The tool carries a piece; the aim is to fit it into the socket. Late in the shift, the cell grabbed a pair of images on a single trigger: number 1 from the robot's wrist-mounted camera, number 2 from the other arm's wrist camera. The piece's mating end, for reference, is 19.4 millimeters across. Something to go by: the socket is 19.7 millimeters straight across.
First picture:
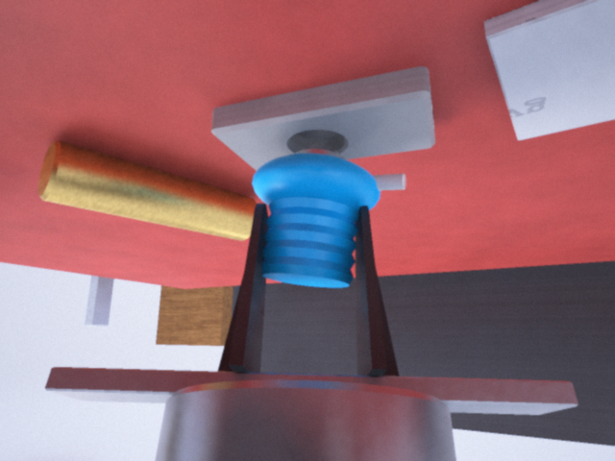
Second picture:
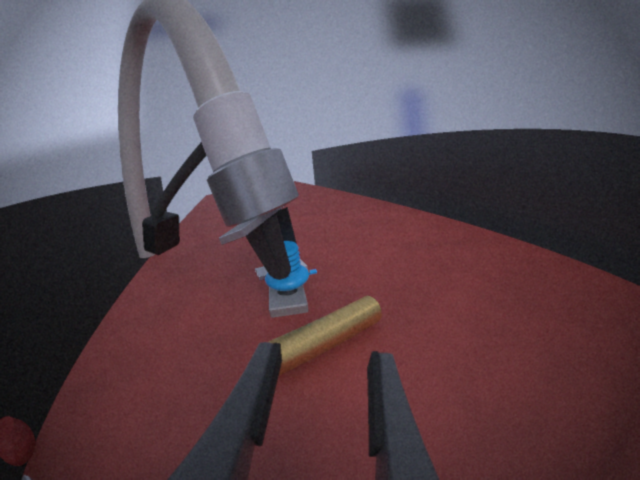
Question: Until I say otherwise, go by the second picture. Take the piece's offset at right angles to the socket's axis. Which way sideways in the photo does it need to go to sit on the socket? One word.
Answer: left
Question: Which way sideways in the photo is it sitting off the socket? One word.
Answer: right
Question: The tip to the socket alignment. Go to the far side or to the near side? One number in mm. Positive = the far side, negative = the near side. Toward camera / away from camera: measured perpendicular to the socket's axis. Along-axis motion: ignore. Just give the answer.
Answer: -1
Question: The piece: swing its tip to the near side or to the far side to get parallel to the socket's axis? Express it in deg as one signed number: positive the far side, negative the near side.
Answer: -6.0
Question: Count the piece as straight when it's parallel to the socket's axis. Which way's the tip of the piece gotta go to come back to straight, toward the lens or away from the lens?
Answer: Toward
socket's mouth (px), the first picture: (317, 144)
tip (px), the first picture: (320, 149)
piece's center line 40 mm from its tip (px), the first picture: (308, 260)
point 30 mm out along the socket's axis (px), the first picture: (317, 226)
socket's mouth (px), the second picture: (287, 290)
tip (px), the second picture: (289, 288)
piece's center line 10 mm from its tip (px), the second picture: (287, 280)
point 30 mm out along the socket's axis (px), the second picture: (283, 263)
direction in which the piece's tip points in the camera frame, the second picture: [0.10, 0.91, 0.40]
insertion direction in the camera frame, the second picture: [0.09, 0.95, 0.30]
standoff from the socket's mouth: 1 mm
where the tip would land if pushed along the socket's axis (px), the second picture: (289, 289)
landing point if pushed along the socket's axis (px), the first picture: (320, 146)
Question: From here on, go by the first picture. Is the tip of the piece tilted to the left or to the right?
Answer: The tip is tilted to the right.
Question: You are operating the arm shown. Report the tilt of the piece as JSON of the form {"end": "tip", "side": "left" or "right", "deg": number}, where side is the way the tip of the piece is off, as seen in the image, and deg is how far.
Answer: {"end": "tip", "side": "right", "deg": 6.1}
